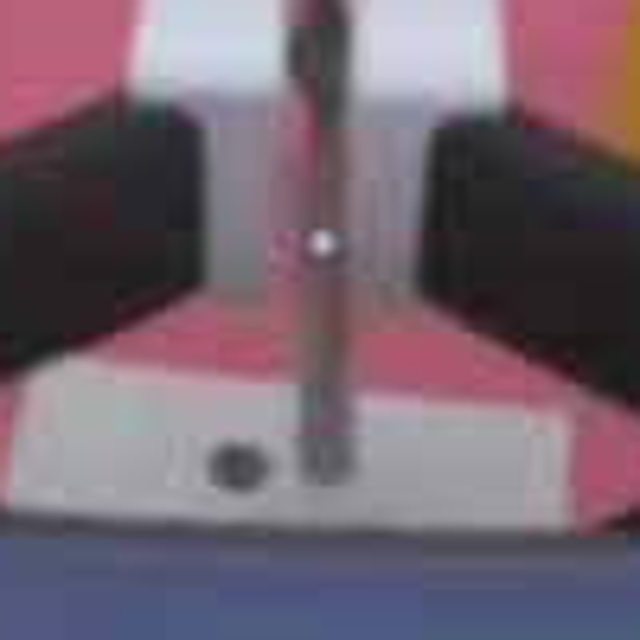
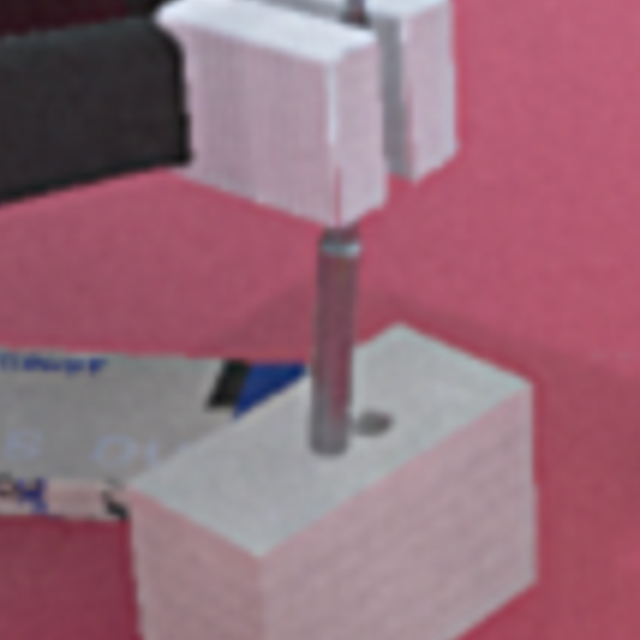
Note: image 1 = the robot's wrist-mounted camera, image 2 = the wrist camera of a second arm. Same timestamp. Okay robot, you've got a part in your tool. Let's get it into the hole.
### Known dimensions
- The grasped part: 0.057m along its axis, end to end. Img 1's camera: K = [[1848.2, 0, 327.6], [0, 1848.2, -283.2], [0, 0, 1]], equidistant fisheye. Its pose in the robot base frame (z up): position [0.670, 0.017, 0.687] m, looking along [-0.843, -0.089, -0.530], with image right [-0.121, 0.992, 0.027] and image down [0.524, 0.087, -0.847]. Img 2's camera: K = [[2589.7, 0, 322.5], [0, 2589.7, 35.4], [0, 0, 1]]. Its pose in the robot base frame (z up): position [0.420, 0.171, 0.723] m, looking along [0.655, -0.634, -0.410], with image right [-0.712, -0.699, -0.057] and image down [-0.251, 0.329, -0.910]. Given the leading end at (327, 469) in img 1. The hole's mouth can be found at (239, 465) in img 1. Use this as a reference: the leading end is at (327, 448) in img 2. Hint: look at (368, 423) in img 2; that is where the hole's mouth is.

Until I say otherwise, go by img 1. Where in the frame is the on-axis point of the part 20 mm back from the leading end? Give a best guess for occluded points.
(324, 281)

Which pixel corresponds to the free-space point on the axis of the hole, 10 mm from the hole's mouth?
(238, 387)

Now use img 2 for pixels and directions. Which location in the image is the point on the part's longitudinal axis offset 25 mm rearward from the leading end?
(339, 247)

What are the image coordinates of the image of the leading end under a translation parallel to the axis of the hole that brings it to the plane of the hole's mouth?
(328, 451)

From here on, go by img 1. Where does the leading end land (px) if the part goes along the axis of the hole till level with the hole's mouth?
(327, 472)

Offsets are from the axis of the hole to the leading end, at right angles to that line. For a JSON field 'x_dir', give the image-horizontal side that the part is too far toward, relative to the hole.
right

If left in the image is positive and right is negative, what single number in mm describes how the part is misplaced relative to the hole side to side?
-6.7 mm

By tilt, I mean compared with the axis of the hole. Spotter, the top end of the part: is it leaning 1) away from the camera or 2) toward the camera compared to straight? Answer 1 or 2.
1

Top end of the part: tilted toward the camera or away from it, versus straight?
Away

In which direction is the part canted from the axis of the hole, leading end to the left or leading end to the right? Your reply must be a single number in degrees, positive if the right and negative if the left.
2

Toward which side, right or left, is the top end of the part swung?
left

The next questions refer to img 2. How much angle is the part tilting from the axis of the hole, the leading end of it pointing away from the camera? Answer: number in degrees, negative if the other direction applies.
2
